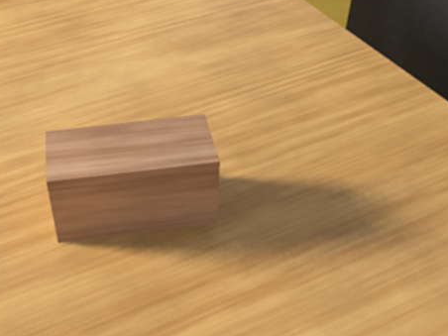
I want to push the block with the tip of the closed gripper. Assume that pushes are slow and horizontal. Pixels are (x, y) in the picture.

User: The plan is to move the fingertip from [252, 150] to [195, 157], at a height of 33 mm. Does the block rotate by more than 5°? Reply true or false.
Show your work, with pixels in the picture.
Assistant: In the picture, it goes mostly left.
The center of mass is at [132, 177]. Projected to the push's height, it's at [131, 165].
The push's line passes through the center of mass.
Pushing left, through the center of mass, slides it with almost no turn.
Answer: false
